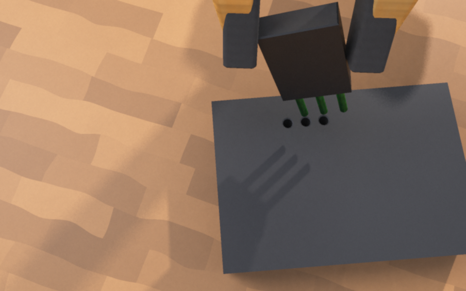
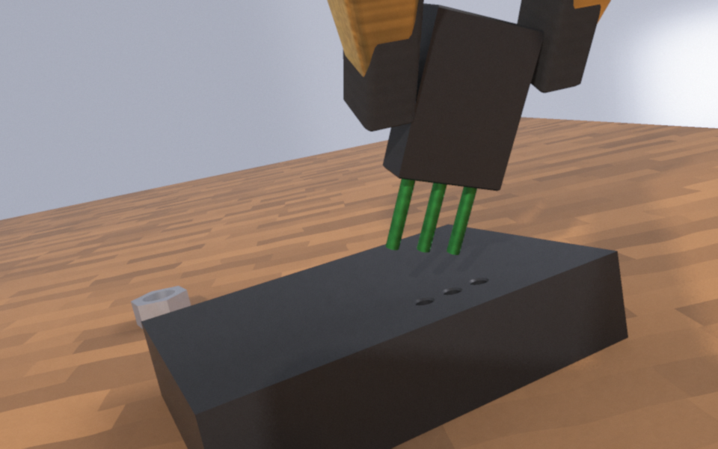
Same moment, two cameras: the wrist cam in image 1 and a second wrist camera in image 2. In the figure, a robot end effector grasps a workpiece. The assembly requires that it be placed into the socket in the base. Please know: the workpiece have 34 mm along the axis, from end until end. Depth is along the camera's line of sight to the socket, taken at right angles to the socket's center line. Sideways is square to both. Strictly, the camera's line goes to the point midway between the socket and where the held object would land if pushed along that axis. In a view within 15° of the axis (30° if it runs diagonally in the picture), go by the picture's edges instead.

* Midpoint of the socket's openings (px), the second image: [451, 291]
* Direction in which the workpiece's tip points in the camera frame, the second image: [-0.21, 0.93, 0.29]
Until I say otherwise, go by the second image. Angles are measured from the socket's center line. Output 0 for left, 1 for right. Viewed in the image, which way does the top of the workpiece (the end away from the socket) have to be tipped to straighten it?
0
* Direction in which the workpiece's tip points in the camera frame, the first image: [0.34, 0.47, 0.81]
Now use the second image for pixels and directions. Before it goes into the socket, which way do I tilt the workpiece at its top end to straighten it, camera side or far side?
Far side
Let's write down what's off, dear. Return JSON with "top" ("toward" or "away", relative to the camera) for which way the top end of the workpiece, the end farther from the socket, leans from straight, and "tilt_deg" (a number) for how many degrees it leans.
{"top": "toward", "tilt_deg": 5}
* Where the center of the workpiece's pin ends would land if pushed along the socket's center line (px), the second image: [432, 298]
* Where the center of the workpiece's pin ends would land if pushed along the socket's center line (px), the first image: [318, 120]
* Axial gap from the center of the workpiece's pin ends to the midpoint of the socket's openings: 7.6 mm
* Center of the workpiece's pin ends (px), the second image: [423, 250]
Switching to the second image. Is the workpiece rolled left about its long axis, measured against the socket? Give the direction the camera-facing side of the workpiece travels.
Yes
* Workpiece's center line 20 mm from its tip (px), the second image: [456, 117]
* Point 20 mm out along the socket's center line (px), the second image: [428, 163]
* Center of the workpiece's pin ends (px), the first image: [323, 111]
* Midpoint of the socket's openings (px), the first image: [305, 121]
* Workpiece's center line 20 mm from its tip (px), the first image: [309, 63]
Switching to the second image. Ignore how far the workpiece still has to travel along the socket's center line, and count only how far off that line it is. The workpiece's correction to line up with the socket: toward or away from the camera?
Away
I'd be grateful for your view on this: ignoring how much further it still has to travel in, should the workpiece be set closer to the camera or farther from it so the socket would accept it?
farther
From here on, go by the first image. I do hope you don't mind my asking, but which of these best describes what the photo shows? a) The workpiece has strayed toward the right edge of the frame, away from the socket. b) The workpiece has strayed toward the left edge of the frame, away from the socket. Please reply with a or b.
a
